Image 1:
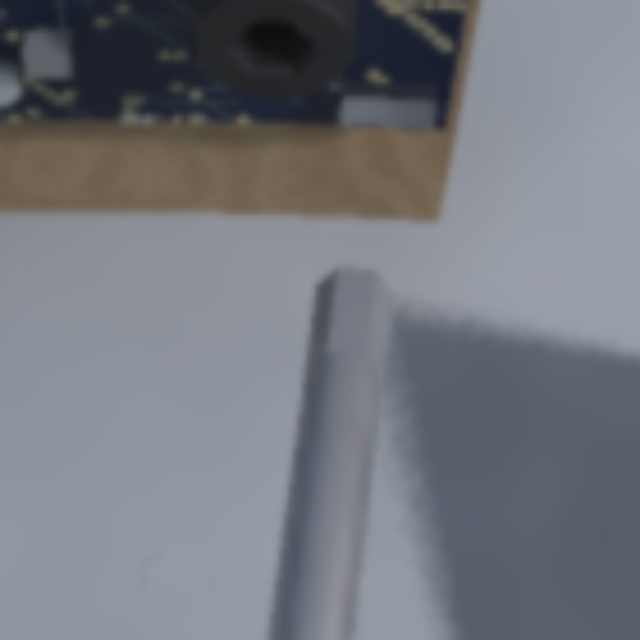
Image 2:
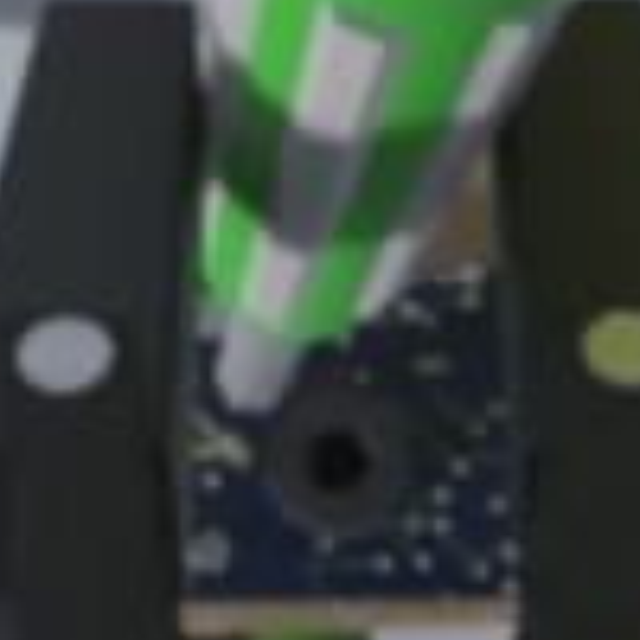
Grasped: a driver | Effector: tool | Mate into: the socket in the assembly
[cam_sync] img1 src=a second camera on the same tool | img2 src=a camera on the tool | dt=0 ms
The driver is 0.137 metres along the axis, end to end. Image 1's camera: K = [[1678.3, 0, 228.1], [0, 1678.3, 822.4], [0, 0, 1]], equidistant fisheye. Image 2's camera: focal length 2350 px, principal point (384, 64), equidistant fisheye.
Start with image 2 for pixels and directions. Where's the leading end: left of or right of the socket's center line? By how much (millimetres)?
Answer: 8.1 mm left
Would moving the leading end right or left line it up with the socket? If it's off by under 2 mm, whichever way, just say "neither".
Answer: Right
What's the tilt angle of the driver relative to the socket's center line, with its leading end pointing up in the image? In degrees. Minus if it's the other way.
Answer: 0
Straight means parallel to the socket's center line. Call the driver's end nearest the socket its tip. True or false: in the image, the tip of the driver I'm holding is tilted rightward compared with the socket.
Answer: False
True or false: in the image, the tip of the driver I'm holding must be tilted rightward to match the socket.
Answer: True
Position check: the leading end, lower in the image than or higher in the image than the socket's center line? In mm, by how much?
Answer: 3.9 mm higher
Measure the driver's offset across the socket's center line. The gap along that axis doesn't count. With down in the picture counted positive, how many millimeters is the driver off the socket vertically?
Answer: -3.9 mm
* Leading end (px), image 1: (355, 285)
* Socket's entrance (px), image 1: (273, 49)
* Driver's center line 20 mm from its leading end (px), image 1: (332, 470)
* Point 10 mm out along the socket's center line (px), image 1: (271, 124)
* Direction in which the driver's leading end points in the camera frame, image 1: [0.13, -0.95, 0.29]
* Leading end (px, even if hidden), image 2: (252, 378)
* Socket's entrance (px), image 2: (338, 456)
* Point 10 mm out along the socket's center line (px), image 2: (337, 442)
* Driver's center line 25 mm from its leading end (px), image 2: (269, 330)
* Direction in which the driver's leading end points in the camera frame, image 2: [-0.11, 0.30, 0.95]
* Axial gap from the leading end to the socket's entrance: 26.0 mm
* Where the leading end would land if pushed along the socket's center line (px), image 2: (263, 421)
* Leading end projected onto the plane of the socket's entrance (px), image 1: (352, 78)
